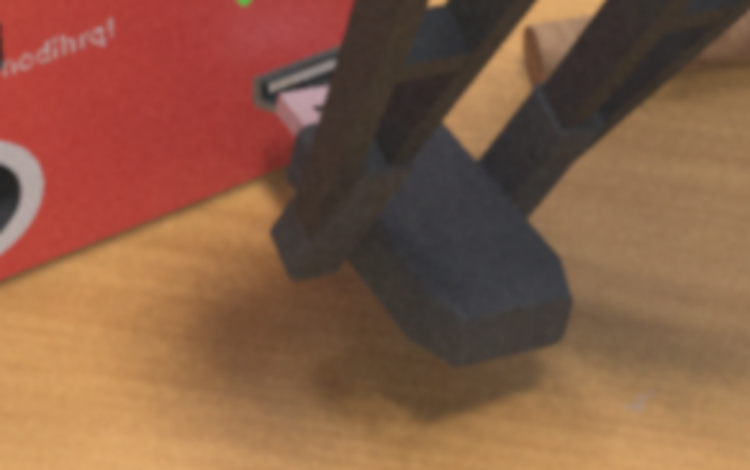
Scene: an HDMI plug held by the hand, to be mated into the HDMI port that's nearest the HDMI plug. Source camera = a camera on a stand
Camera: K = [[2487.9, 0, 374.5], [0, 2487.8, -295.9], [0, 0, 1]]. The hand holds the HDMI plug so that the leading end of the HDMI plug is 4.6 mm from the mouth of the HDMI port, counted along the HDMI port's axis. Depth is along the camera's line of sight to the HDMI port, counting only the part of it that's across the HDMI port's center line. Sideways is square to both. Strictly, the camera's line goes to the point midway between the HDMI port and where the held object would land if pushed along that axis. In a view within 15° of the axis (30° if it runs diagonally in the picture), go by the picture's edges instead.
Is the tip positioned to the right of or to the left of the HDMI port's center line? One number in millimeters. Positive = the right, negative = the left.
-0.7
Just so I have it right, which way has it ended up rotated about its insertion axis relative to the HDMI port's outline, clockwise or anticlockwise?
Clockwise
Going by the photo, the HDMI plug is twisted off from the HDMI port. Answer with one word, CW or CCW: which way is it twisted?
CW
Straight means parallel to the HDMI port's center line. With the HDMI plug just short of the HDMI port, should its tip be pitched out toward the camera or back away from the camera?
Out toward the camera
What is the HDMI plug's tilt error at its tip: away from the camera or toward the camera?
The tip is off by 2.0° away from the camera.
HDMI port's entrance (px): [311, 77]
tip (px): [323, 99]
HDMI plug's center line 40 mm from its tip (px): [488, 302]
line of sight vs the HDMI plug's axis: 47.9°
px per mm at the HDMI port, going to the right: 7.9
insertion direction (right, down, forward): [-0.52, -0.47, 0.72]
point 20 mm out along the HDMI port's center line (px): [392, 171]
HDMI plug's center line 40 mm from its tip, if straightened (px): [498, 303]
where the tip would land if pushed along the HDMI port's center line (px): [305, 78]
